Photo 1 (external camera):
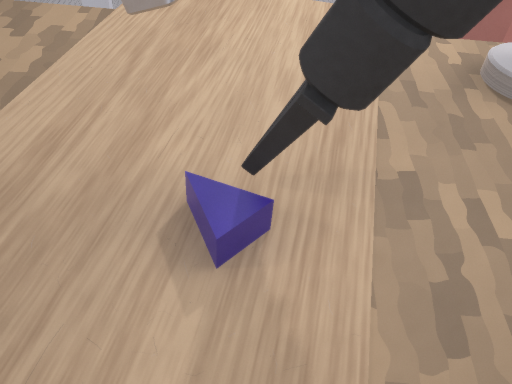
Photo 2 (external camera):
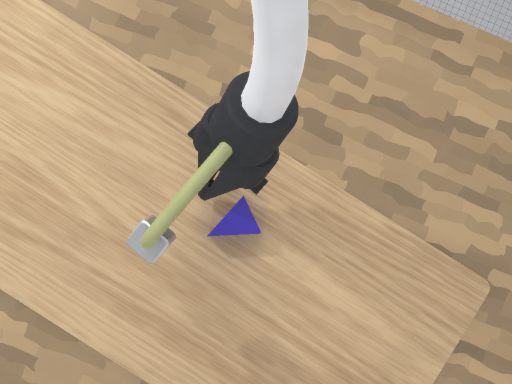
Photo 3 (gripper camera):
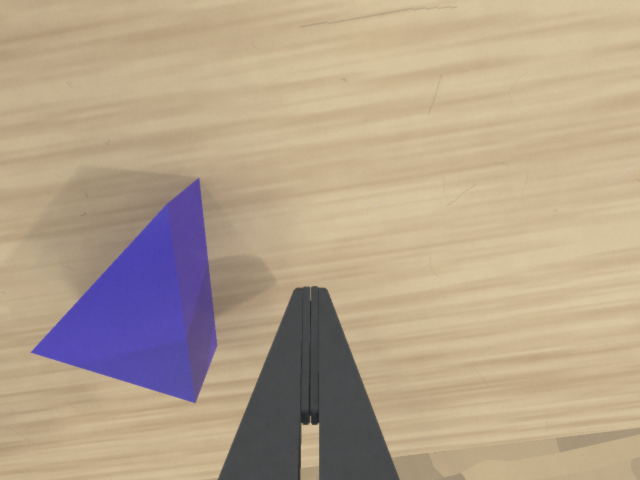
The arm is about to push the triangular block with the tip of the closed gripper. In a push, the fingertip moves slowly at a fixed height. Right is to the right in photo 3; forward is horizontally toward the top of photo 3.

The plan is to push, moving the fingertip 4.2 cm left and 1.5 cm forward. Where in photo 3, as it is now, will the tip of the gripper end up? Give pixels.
[152, 247]

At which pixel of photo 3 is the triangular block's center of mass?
[150, 301]

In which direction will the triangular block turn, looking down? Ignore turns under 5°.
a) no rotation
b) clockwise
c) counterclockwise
c
